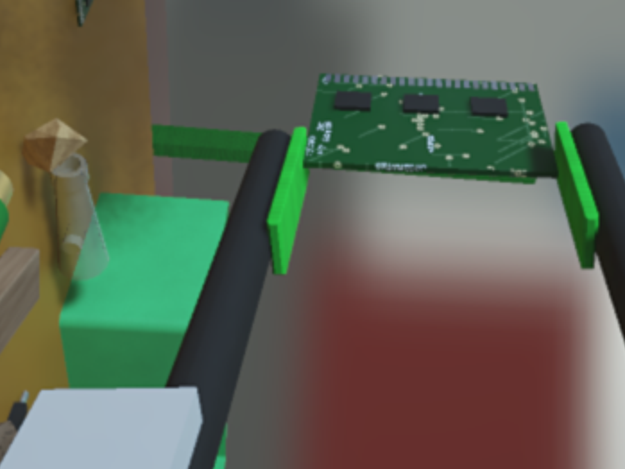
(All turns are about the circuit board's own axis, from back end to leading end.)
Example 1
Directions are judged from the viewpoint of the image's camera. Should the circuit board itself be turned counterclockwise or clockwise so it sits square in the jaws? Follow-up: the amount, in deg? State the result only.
counterclockwise, 4°
